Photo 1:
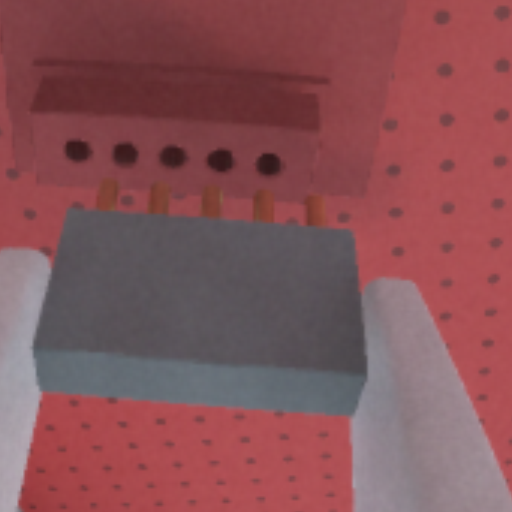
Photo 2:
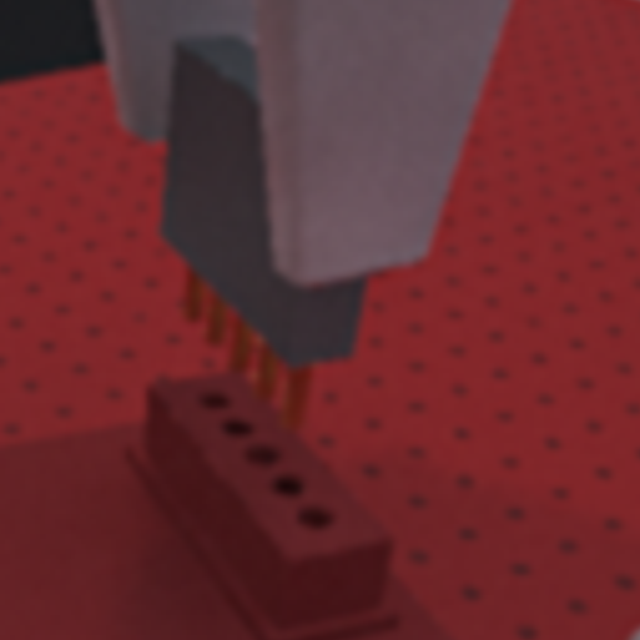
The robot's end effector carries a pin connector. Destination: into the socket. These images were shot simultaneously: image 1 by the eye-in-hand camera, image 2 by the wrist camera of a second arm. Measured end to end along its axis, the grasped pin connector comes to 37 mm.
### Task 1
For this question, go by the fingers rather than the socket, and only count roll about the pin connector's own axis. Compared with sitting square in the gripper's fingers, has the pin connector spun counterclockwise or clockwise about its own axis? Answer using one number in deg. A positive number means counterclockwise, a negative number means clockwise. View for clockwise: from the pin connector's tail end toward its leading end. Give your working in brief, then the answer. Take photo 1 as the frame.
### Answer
Across its leading end, its midline runs from (100, 185) to (324, 202)
Square in the fingers, that would run from (100, 185) to (324, 202)
So it's rolled about 0°
=> 0

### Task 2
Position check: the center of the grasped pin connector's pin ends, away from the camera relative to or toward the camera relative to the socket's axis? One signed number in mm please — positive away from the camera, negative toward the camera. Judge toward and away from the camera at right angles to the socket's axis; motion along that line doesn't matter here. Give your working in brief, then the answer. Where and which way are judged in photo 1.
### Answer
Photo 1: leading end at (212, 192), socket at (172, 158)
Photo 2: leading end at (239, 367), socket at (262, 454)
Let g be the gap along the axis, d the offset away from photo 1's camera, and s the offset to the right in photo 1
s ≈ 6.9 mm
In photo 1 it looks 4.3 mm out along the axis: 0.59 g + 0.81 d - 0.03 s = 4.3
In photo 2 it looks 11.5 mm out along the axis: 0.85 g + 0.24 d + 0.46 s = 11.5
Solving: g = 10.4 mm, d = -2.0 mm
=> -2.0

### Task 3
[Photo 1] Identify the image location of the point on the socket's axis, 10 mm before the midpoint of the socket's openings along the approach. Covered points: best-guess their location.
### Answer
(167, 195)

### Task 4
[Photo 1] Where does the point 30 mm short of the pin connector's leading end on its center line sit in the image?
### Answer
(201, 340)

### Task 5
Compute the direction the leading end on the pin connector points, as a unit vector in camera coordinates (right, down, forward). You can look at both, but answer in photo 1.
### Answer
[0.10, -0.75, 0.65]

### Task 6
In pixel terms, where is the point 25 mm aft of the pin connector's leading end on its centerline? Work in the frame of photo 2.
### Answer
(262, 187)

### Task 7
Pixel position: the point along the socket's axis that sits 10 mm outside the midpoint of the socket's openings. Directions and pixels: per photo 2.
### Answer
(270, 391)

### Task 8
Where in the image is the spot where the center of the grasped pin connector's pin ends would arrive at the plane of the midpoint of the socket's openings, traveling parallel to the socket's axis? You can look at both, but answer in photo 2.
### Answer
(231, 431)

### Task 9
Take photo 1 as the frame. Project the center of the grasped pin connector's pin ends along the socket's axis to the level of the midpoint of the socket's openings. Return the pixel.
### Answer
(215, 154)
